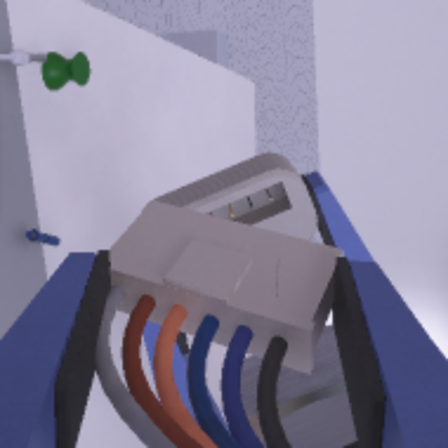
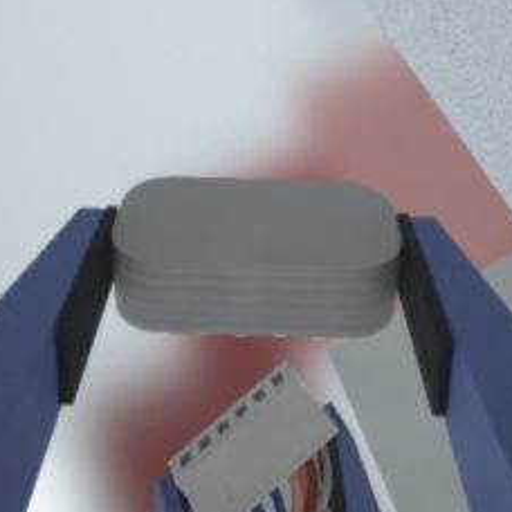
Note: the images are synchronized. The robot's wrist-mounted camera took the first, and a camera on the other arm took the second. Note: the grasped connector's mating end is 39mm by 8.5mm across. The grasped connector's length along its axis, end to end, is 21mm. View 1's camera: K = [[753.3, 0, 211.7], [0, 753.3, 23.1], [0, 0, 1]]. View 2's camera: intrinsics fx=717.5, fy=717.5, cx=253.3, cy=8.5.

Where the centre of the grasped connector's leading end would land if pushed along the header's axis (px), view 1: (207, 134)
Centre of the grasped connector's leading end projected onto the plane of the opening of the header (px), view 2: (234, 196)
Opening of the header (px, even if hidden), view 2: (256, 272)

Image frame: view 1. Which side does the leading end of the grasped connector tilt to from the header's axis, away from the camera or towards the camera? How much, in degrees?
4 degrees towards
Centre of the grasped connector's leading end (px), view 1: (243, 240)
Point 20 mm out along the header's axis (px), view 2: (254, 352)

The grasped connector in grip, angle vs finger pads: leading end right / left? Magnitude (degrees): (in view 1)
23 degrees right
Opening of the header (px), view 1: (223, 221)

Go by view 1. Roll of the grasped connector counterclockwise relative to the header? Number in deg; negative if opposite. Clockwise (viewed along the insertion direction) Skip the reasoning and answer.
-22

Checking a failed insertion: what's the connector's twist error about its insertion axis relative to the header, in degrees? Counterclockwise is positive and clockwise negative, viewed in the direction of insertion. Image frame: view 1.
-22°

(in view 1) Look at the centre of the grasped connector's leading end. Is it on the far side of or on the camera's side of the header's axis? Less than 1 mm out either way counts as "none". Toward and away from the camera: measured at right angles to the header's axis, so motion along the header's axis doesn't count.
Camera's side

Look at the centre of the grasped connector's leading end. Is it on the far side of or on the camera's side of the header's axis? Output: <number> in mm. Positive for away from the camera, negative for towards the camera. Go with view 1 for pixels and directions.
-26.3
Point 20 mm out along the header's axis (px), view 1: (233, 253)
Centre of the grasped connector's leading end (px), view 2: (232, 419)
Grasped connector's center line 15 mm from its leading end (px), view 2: (262, 456)
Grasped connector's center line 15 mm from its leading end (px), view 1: (211, 291)

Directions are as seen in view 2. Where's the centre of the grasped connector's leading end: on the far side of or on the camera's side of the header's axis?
Far side

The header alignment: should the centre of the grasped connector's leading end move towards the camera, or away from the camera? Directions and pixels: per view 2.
Towards

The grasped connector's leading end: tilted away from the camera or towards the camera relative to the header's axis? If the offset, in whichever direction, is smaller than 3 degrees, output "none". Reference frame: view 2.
none
